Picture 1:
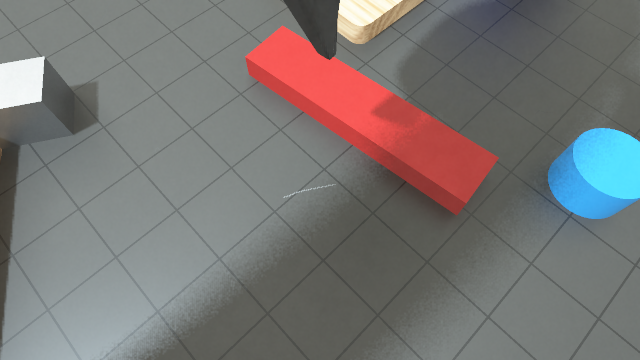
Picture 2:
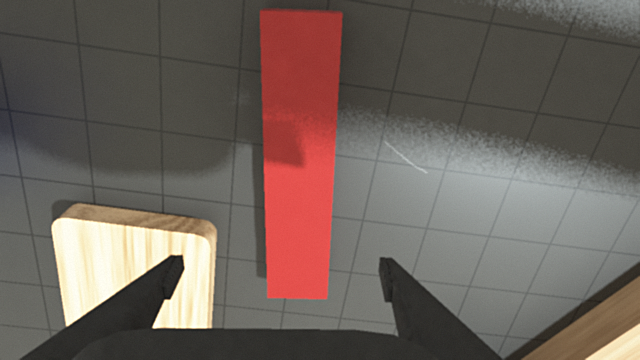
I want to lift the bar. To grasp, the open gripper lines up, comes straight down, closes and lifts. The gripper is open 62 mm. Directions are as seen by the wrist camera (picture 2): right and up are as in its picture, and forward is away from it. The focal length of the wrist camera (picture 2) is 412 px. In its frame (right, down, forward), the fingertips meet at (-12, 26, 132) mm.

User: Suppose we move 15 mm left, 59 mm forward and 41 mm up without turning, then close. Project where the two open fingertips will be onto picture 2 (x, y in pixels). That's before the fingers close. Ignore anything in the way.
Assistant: (193, 147) and (327, 149)

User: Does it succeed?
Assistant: No.
